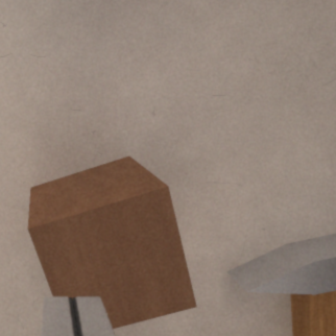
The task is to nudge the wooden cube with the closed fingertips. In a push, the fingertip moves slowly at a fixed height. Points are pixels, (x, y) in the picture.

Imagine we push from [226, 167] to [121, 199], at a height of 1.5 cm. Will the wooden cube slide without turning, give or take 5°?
No.
